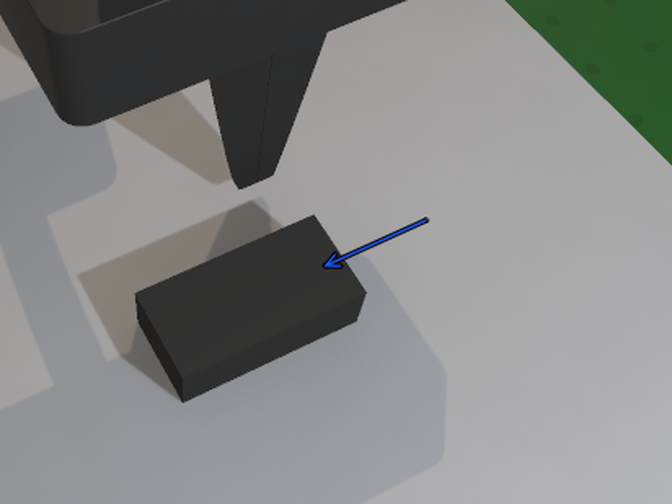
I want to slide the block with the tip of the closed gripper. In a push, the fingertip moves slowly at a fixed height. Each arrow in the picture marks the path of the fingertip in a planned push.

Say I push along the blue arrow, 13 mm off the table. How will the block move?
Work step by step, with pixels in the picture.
The push goes from [426, 220] to [326, 265].
In the picture, it goes mostly left.
The center of mass is at [249, 307]. Projected to the push's height, it's at [250, 300].
The push's line passes through the center of mass.
Pushing left, through the center of mass, slides it with almost no turn.
Answer: It slides along with almost no turn.
